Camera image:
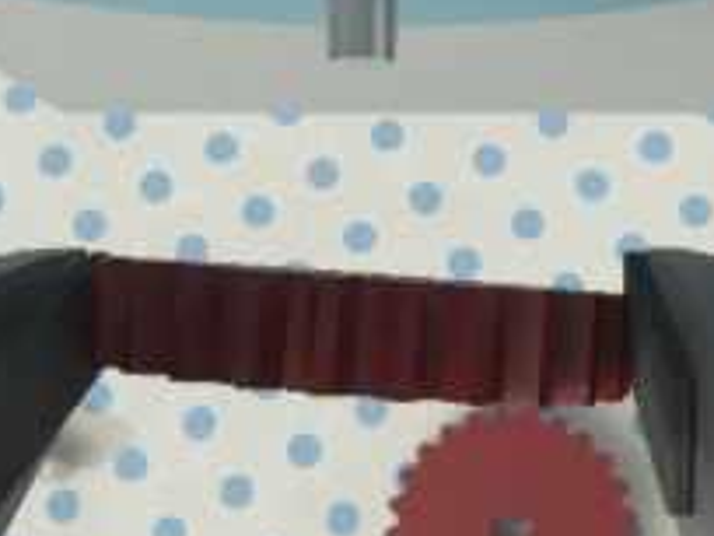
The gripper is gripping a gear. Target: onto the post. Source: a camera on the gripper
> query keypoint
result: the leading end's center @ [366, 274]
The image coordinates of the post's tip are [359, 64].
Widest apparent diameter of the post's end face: 72 px
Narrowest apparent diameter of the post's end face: 15 px
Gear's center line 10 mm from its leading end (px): [358, 372]
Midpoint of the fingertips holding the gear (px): [367, 304]
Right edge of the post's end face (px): [396, 65]
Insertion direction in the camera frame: [0.00, -0.98, 0.20]
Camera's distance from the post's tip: 16.4 cm
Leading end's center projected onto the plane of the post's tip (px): [369, 64]
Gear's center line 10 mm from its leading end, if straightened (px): [365, 373]
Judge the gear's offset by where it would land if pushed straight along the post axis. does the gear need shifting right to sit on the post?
no
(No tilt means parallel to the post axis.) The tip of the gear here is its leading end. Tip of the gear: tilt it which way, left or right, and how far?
3.9° to the left
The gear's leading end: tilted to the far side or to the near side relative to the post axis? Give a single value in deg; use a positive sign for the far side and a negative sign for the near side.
-4.5
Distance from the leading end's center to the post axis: 1 mm
